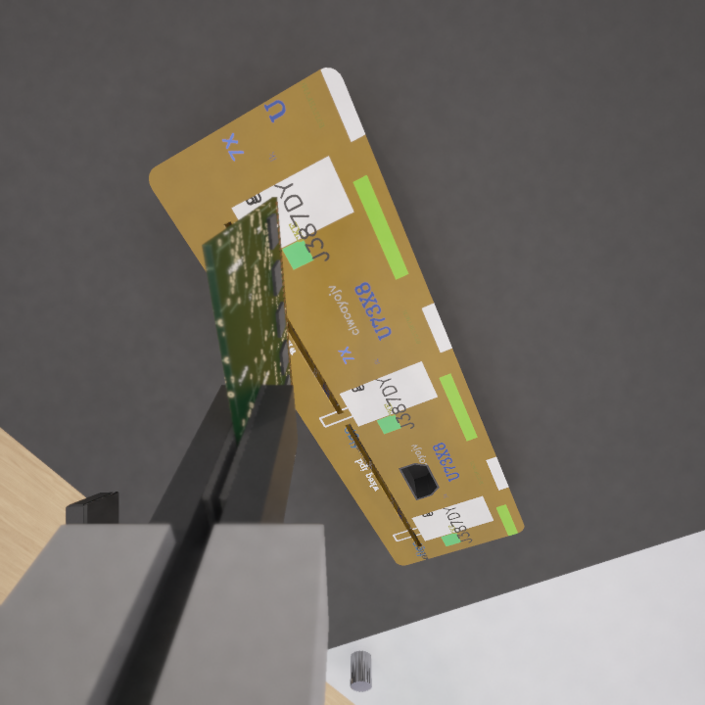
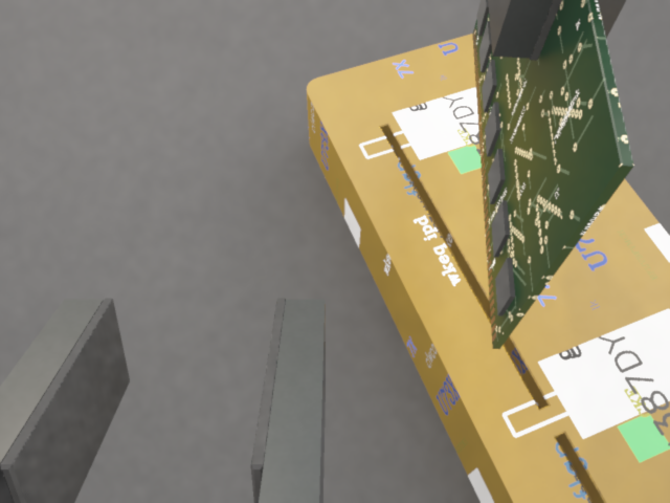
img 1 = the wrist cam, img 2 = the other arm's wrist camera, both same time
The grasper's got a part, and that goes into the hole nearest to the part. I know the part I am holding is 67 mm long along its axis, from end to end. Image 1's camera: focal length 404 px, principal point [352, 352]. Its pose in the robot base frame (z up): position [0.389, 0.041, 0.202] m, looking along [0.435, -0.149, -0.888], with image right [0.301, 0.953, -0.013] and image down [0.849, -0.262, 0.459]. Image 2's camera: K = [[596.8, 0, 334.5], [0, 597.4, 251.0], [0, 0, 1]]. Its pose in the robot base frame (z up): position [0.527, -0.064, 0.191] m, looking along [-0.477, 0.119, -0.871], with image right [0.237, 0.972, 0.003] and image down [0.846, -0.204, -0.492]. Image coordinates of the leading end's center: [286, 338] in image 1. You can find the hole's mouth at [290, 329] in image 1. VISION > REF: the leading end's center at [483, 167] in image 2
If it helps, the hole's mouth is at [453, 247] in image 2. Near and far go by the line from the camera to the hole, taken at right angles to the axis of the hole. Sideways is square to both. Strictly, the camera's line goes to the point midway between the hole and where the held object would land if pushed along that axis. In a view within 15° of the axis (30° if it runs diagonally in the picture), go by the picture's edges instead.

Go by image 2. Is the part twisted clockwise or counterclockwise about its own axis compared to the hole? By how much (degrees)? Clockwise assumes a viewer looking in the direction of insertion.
clockwise, 25 degrees

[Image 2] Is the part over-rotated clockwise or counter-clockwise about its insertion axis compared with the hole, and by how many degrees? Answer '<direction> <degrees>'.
clockwise 25

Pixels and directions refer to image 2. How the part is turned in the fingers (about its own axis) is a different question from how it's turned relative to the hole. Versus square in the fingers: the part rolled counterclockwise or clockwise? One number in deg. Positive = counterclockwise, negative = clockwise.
0

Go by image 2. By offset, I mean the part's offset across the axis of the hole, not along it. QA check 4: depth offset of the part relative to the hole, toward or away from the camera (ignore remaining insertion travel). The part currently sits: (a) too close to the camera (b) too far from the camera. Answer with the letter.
b

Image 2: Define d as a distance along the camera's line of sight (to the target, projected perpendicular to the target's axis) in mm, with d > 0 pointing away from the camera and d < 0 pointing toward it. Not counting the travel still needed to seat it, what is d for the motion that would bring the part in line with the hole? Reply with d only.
-9.2
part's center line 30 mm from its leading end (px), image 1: [272, 381]
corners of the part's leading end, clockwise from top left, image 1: [273, 205], [278, 205], [297, 438], [293, 438]
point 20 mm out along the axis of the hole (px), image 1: [283, 350]
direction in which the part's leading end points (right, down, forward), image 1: [0.01, -0.47, 0.88]
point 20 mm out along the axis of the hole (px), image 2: [467, 210]
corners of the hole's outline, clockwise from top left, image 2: [382, 129], [389, 127], [546, 399], [536, 403]
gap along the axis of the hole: 0.0273 m
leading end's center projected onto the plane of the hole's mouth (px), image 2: [463, 223]
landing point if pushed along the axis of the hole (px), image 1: [296, 311]
